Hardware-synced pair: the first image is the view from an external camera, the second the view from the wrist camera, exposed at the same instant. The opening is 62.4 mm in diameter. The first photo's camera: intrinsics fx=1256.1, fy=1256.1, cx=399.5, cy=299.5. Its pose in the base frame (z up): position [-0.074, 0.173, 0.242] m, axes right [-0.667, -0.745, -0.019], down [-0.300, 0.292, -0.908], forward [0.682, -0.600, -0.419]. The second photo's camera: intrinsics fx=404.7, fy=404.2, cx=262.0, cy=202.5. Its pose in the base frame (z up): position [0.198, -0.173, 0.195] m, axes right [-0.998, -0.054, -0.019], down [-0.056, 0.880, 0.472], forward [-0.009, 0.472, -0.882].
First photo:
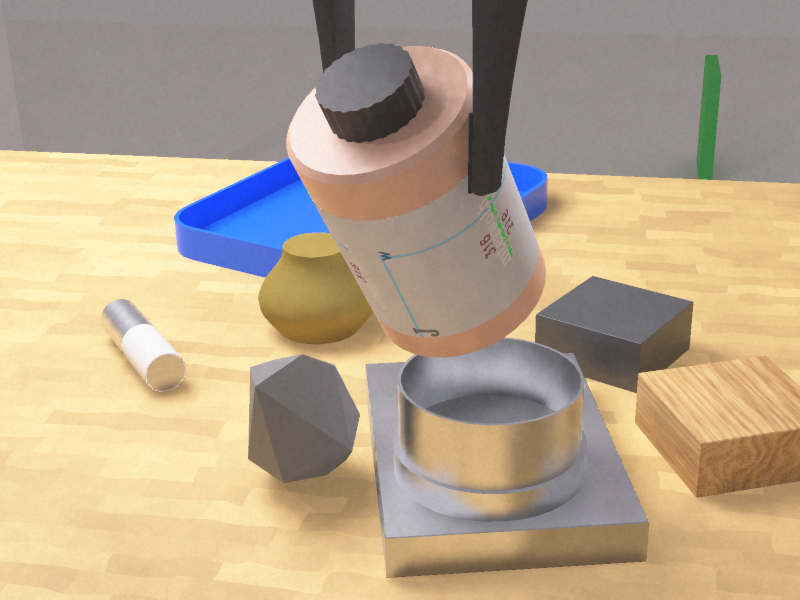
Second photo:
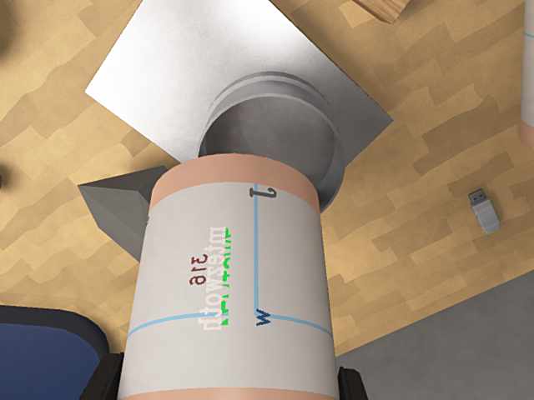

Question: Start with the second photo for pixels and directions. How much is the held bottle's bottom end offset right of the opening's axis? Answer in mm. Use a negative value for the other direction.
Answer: -12.3
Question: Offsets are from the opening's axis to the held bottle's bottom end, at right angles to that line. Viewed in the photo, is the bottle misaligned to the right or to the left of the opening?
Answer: Left
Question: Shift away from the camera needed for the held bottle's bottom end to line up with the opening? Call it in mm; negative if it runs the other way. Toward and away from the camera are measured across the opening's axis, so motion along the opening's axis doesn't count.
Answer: -2.1
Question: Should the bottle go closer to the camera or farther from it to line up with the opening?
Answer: Closer
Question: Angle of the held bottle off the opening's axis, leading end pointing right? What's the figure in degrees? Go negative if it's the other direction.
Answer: -4
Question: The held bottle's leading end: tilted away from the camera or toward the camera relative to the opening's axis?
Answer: Toward
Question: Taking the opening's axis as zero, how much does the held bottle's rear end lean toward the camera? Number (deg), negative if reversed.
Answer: -28
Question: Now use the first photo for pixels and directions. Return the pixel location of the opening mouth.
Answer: [490, 377]
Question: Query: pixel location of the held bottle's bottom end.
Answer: [462, 291]
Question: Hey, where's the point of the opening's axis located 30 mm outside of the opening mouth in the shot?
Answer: [491, 299]
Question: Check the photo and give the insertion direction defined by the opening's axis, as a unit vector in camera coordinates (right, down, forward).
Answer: [0.02, 0.91, 0.42]
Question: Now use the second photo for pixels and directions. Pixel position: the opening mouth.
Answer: [269, 168]
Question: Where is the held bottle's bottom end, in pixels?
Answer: [236, 202]
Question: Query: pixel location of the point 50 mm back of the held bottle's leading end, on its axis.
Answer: [231, 341]
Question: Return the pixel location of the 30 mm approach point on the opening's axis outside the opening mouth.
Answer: [269, 201]
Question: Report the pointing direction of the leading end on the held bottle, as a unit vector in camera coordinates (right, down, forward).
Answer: [-0.01, -0.83, 0.55]
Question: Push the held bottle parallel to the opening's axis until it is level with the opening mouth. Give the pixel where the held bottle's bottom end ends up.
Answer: [241, 170]
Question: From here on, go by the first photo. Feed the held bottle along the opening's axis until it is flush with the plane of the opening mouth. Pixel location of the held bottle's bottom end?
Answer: [462, 367]
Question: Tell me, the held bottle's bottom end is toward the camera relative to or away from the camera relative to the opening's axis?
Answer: Away
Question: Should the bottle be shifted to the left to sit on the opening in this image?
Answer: No
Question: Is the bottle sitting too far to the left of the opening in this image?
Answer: Yes
